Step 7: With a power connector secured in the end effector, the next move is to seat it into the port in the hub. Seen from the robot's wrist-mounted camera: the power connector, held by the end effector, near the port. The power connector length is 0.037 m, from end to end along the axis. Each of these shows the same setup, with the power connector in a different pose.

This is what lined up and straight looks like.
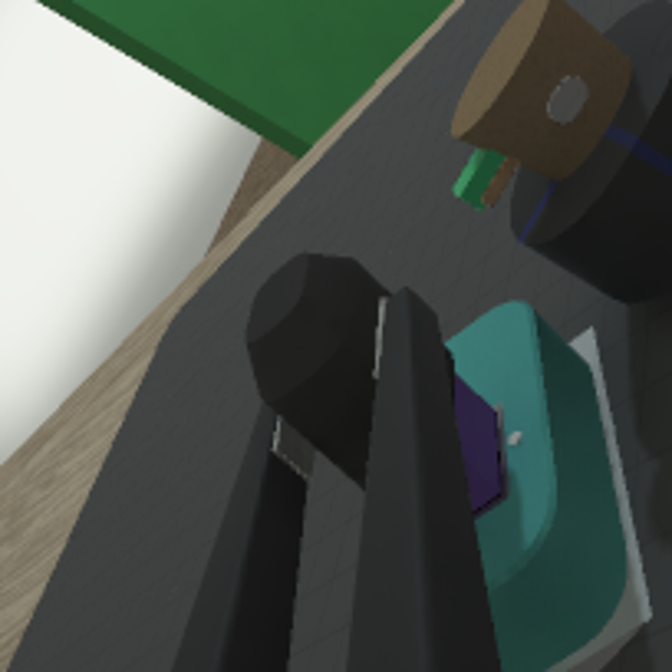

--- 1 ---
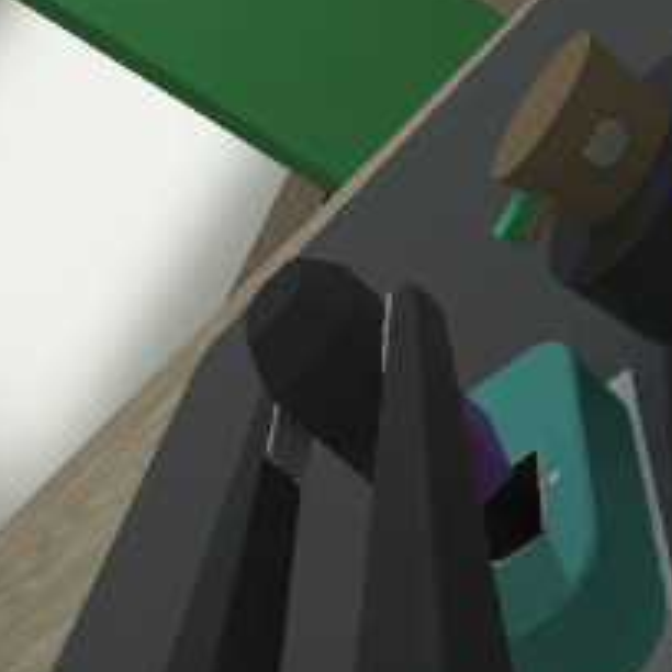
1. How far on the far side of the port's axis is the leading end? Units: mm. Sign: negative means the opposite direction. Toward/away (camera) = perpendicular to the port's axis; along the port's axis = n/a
-2.8

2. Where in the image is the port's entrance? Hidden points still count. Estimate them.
(508, 510)

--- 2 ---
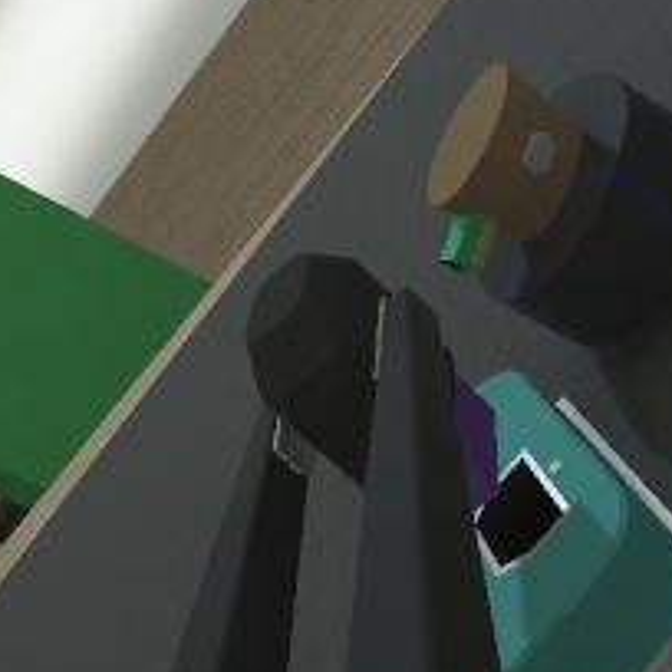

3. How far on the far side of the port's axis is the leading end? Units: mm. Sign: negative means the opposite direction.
-1.7

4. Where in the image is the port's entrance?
(515, 514)
